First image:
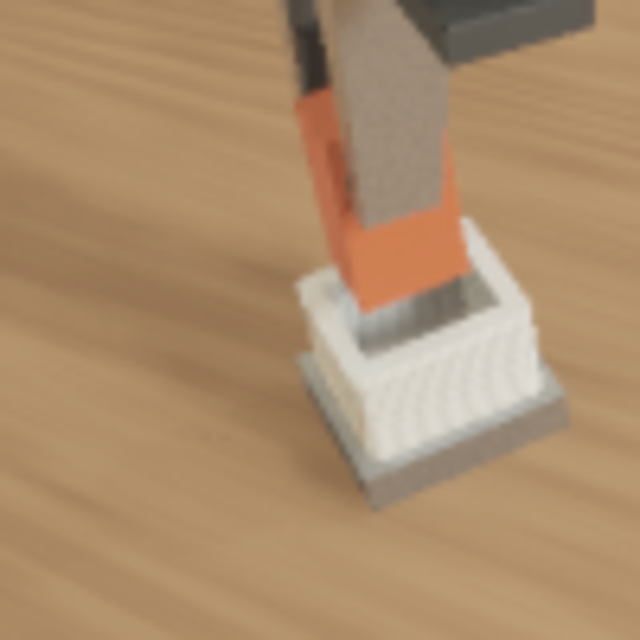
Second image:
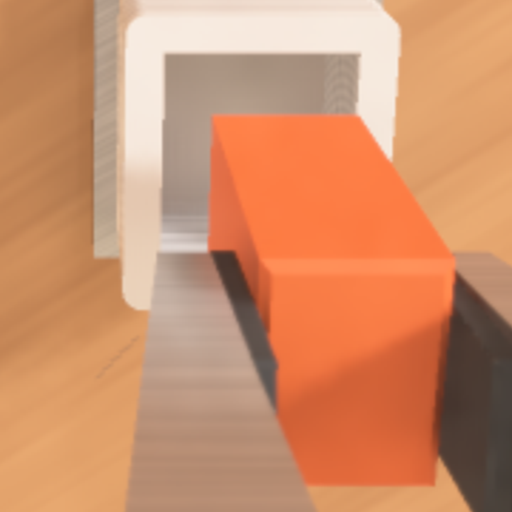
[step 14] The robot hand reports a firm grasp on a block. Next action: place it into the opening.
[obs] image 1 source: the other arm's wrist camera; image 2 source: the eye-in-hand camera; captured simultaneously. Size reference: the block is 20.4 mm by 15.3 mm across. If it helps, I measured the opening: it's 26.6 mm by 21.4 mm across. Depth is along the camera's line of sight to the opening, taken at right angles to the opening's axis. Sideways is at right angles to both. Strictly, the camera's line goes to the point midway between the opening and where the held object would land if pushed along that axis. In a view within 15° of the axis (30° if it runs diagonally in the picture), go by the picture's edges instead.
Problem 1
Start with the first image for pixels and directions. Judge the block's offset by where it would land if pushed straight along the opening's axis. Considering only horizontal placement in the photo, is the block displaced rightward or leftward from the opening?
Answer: It's displaced leftward.
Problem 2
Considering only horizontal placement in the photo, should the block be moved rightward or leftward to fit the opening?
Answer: It should be moved rightward.
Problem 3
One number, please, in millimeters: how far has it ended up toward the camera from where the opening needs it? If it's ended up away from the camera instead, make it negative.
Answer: +2 mm
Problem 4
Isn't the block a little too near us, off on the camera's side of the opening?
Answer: Yes
